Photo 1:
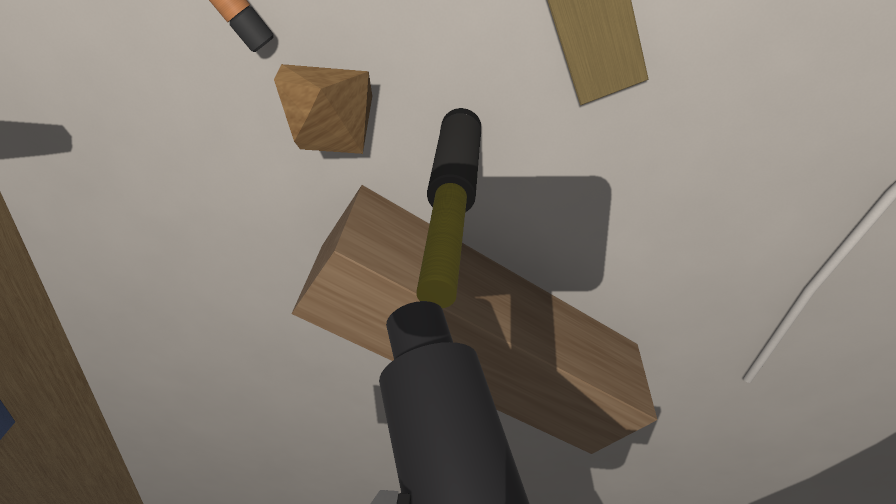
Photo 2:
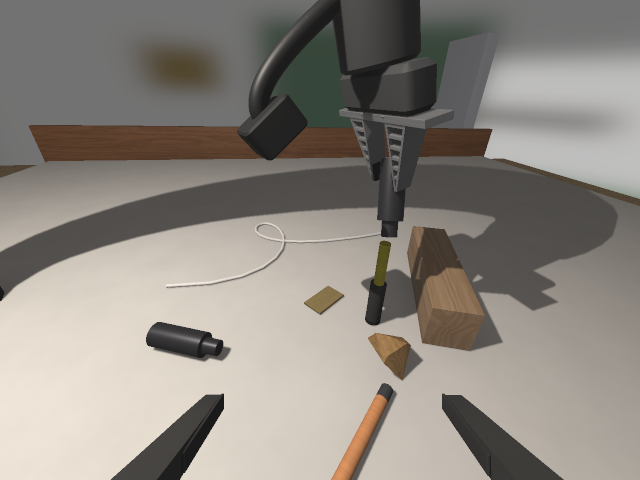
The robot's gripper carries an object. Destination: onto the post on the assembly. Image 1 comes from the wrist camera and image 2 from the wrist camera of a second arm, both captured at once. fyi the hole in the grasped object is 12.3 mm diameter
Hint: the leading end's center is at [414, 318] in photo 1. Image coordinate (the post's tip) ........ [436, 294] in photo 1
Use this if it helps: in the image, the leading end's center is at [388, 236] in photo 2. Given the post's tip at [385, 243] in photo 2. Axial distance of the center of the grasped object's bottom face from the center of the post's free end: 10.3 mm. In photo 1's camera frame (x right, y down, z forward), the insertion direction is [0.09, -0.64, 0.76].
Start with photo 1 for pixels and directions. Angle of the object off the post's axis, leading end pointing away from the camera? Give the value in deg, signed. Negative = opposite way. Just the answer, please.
-6

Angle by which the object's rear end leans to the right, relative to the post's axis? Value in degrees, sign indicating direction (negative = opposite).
22

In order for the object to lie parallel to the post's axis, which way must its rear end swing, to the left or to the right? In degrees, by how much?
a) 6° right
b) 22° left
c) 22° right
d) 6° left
b

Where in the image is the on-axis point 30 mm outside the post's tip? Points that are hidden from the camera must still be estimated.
[423, 383]

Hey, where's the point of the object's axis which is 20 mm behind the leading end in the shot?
[433, 385]

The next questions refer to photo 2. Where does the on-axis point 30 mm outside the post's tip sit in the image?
[390, 216]

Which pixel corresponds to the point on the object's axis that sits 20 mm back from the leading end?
[390, 216]

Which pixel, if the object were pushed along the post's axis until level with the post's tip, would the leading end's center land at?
[387, 245]

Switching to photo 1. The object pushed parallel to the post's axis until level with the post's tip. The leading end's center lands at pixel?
[419, 291]

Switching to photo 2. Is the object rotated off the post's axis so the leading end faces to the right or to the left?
right

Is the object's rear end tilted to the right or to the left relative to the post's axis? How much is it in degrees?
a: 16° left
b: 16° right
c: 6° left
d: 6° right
c

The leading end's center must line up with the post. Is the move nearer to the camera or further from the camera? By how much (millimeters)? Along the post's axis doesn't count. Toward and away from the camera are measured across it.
4.2 mm further
